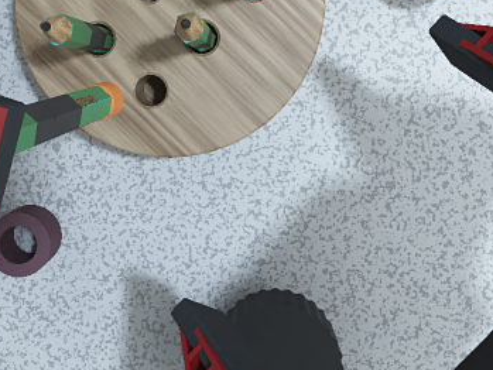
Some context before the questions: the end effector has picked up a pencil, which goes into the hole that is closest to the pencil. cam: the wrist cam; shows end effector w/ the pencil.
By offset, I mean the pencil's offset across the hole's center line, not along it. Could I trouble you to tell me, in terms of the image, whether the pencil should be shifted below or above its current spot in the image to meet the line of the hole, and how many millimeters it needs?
Above, 0.7 mm

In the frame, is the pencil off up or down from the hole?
down

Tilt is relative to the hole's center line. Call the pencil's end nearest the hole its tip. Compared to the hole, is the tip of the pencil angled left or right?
Right.

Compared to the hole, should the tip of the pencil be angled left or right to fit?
Left.

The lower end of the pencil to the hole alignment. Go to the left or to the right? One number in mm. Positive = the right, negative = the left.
1.5

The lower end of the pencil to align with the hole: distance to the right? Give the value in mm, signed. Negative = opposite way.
1.5

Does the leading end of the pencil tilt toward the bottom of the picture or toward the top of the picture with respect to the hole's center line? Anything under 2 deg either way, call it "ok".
up

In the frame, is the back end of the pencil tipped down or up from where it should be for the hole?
down
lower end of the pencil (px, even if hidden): (107, 99)
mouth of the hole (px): (150, 90)
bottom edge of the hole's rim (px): (150, 106)
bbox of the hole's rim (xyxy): [134, 74, 166, 106]
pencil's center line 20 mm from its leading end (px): (76, 109)
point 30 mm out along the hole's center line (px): (136, 92)

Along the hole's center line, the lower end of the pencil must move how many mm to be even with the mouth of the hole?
Can't tell exactly when looking along the axis: about 58 to 82 mm. A look from the side would help.
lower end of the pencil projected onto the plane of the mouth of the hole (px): (145, 92)
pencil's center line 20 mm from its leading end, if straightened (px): (89, 102)
